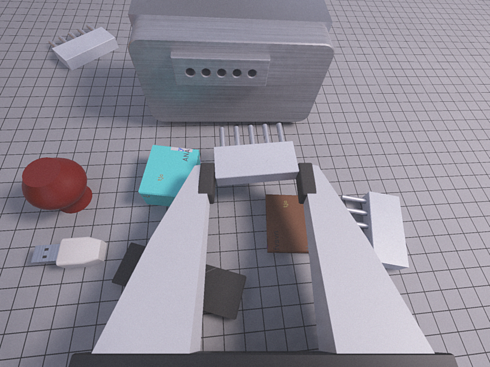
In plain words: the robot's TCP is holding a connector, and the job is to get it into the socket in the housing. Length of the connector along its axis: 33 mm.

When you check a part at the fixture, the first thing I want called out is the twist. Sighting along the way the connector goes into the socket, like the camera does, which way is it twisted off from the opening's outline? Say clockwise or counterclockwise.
counterclockwise
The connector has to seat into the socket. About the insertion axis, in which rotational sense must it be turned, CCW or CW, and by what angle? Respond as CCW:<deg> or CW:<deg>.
CW:4
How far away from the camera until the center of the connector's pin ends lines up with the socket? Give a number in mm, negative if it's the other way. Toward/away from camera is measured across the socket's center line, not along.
-21.0
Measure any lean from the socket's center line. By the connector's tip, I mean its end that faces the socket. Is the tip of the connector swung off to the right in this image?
No.
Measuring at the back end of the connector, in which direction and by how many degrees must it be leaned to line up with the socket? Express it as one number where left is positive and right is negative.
+2°
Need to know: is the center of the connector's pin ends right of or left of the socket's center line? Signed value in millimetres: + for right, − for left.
13.6
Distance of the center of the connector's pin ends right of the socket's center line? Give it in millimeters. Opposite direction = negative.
13.6
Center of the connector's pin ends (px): (250, 126)
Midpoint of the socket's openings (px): (221, 73)
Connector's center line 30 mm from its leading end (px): (256, 173)
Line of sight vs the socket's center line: 39°
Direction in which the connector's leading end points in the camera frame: [-0.10, -0.90, 0.43]
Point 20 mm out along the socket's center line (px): (222, 101)
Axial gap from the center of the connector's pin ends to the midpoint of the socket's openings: 19.0 mm
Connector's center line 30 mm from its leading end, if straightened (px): (254, 173)
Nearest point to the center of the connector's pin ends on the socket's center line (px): (222, 100)
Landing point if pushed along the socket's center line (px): (248, 101)
